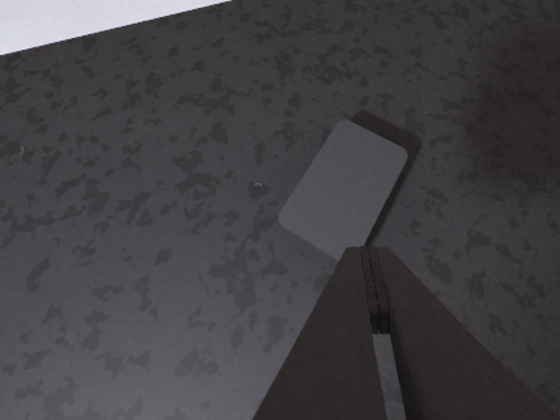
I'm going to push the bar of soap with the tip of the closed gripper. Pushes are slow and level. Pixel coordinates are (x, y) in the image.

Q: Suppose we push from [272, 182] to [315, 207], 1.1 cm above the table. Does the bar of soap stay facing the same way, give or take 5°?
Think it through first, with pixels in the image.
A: In the image, it goes mostly right.
The center of mass is at [345, 190].
The push's line passes below the center of mass.
Pushing right, below the center of mass, turns it counterclockwise.
Answer: No
